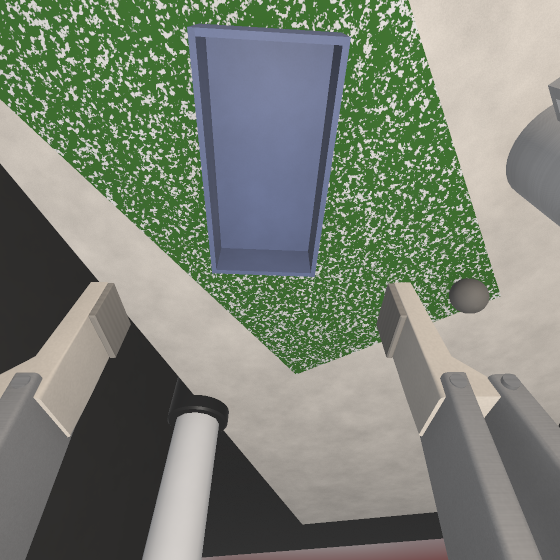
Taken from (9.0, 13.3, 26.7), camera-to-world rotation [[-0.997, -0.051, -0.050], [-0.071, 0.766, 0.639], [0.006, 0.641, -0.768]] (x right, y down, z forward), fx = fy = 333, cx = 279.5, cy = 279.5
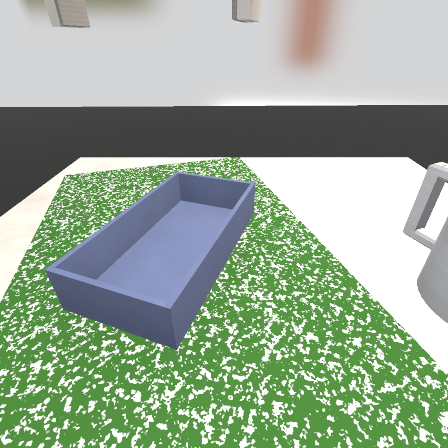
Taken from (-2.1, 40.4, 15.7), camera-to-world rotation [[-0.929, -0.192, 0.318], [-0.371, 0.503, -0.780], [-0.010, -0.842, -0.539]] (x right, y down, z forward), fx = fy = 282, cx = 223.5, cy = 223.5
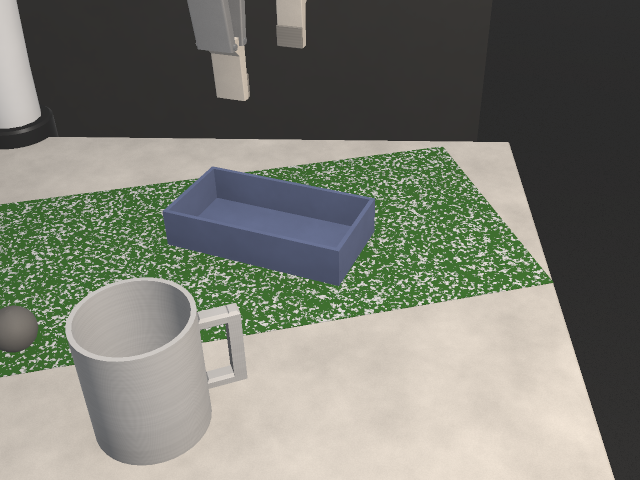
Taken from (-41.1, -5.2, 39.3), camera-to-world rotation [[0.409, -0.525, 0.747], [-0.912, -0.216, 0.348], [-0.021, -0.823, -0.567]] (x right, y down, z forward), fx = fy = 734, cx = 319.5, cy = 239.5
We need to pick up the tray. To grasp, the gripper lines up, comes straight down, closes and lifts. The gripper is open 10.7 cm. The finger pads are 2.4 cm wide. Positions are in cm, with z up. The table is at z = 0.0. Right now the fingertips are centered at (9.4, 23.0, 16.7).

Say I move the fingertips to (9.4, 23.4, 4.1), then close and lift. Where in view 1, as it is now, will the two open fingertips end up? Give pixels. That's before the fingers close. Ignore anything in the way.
(187, 184) and (337, 185)

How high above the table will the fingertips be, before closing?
4.1 cm

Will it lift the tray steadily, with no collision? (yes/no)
no

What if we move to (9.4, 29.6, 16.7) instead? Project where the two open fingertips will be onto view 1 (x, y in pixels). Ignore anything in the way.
(151, 392) and (348, 392)

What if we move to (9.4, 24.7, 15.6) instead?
(140, 312) and (366, 312)

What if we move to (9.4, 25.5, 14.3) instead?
(151, 305) and (357, 305)

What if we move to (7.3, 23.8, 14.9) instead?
(186, 291) and (410, 292)

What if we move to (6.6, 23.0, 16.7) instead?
(192, 307) and (447, 307)

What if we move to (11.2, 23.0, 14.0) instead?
(105, 262) and (331, 263)

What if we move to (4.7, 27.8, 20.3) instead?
(231, 447) and (478, 446)

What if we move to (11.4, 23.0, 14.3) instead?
(99, 266) and (328, 266)
